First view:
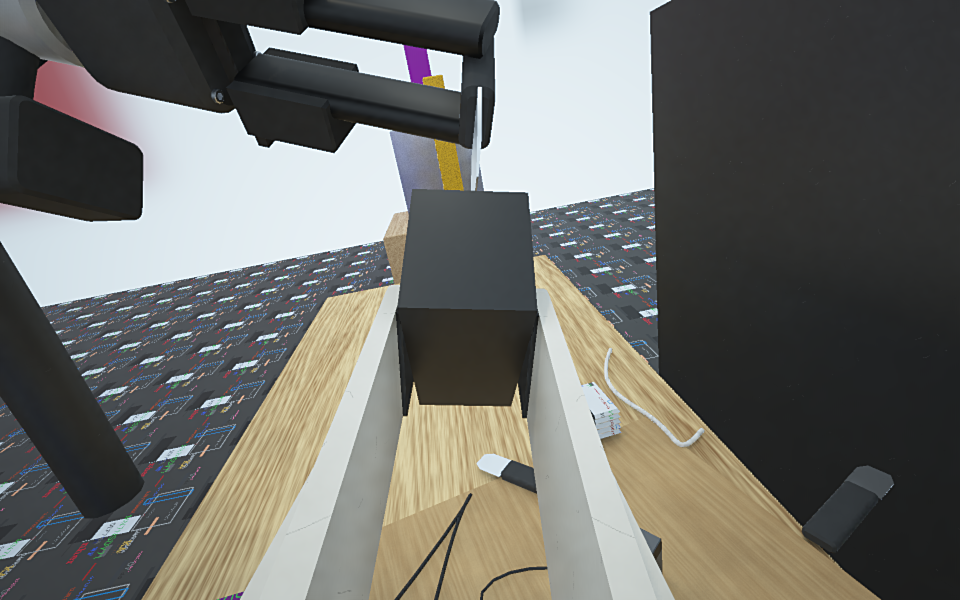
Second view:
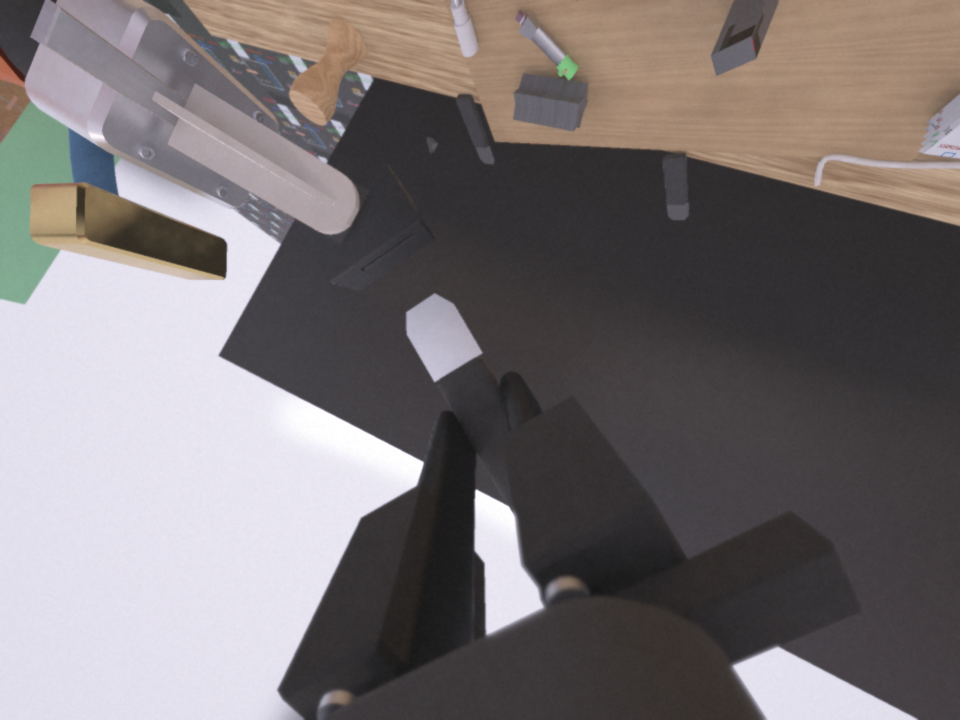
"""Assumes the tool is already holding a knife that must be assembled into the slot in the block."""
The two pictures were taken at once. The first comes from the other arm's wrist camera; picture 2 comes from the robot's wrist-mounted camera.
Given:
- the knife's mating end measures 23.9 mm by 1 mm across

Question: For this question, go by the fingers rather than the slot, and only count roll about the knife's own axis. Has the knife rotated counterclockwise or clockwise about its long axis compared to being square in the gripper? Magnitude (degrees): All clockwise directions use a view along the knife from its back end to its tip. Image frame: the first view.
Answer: counterclockwise, 3°

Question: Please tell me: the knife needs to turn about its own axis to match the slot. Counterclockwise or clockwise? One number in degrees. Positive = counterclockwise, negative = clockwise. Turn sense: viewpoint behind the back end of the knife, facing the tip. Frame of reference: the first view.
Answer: -3

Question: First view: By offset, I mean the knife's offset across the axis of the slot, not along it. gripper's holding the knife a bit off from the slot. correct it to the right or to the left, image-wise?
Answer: to the left

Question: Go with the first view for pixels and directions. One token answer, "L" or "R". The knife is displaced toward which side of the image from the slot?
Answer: R

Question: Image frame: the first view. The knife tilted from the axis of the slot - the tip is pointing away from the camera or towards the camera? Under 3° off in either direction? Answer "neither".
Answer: neither
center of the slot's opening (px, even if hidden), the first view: [450, 267]
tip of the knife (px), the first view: [475, 198]
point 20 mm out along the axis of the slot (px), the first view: [453, 206]
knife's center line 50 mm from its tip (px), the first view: [476, 88]
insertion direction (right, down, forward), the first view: [0.00, 0.84, -0.55]
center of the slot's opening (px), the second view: [388, 252]
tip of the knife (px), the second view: [420, 303]
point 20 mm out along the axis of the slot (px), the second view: [413, 294]
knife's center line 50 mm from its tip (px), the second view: [481, 406]
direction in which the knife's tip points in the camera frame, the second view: [-0.51, -0.86, 0.04]
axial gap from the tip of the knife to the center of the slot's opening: 23.0 mm
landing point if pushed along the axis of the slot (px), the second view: [393, 257]
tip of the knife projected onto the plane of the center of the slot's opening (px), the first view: [474, 266]
